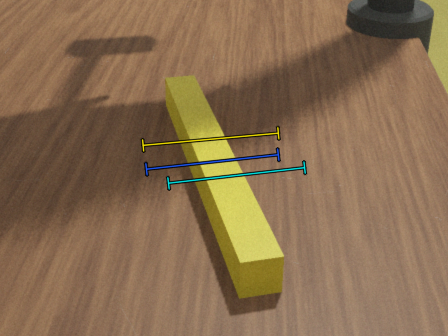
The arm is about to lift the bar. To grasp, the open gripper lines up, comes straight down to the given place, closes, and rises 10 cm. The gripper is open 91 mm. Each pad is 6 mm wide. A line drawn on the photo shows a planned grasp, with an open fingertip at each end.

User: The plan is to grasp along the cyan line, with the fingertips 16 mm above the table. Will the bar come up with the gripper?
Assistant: Yes.
